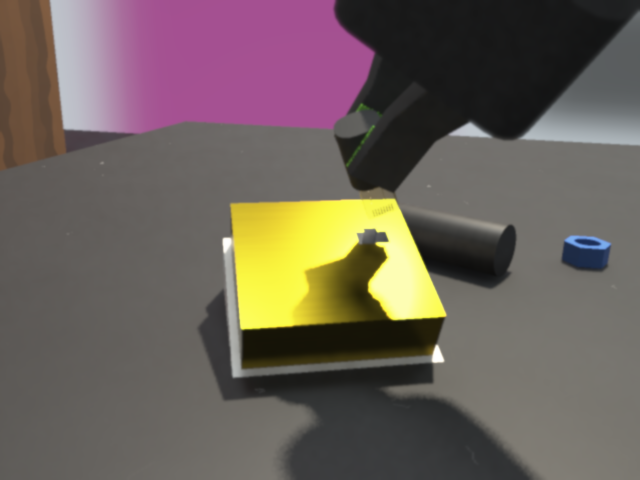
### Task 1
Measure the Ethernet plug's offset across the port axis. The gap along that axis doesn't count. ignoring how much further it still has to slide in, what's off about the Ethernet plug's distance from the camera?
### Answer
it's too far
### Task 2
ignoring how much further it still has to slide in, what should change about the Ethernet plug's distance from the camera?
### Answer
make it closer
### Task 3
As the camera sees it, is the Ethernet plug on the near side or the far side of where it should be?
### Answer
the far side
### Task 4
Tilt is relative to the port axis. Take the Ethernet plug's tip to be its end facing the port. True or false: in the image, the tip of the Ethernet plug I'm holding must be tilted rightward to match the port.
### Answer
False
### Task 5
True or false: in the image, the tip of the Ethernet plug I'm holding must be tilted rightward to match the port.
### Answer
False
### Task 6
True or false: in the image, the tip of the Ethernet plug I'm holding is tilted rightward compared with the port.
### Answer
True
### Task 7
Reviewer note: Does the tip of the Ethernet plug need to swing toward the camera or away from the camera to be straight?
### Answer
The tip needs to swing 7° toward the camera.
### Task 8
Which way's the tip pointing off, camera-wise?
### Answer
Away from the camera.
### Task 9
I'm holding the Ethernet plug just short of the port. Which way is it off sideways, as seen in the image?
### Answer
Right.
